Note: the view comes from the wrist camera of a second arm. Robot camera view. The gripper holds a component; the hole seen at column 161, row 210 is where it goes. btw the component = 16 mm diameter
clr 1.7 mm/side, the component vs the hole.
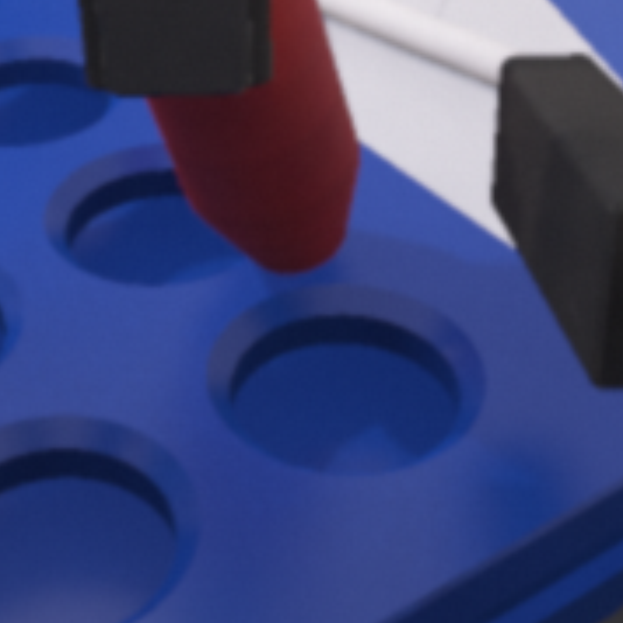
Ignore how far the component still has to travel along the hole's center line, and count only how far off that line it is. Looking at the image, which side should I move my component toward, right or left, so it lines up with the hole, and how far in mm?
Left, 13 mm
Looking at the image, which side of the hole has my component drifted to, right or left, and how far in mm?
Right, 13 mm
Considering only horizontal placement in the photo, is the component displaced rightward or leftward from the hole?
It's displaced rightward.
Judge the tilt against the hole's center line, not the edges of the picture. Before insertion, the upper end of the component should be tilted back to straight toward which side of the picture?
Right
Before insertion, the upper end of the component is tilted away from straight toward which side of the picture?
Left
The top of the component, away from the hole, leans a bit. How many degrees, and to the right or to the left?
13.1° to the left
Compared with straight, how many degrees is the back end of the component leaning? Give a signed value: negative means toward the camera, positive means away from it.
-11.2°
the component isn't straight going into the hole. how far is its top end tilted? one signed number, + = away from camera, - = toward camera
-11.2°
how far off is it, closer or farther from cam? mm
closer, 7 mm
